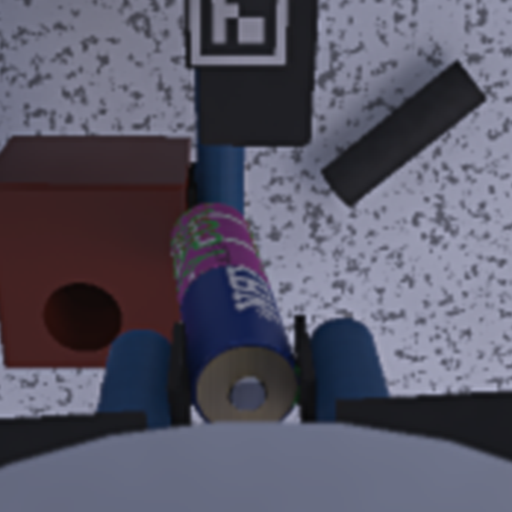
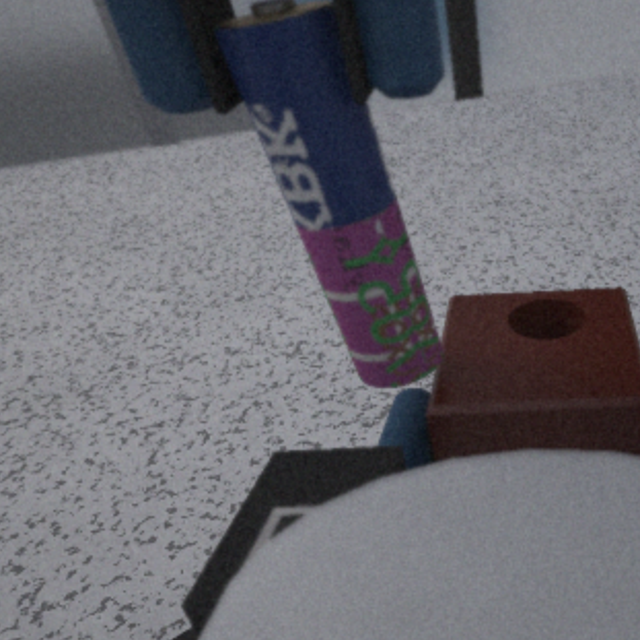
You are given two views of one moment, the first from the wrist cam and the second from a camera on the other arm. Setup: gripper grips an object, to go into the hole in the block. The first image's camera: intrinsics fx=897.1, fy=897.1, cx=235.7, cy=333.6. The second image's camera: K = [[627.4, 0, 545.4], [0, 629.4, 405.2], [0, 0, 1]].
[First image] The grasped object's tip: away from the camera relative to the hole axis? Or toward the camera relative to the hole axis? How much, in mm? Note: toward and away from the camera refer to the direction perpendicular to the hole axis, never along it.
Toward, 21.6 mm
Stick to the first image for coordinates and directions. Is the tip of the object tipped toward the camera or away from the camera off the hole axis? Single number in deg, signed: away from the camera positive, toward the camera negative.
2
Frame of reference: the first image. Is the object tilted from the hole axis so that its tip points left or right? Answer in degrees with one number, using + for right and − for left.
-6
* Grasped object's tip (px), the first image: (211,240)
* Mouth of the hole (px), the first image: (82,318)
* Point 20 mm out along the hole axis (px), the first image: (66,374)
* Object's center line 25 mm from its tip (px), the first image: (226,303)
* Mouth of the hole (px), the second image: (546,318)
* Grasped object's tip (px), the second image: (401,363)
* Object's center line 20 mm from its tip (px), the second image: (361,252)
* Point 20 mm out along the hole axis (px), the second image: (541,215)
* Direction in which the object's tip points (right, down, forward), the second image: [0.15, 0.76, 0.63]
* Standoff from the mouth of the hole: 2.9 mm
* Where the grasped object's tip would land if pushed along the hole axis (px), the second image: (404,377)
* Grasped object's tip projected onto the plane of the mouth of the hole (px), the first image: (211,234)
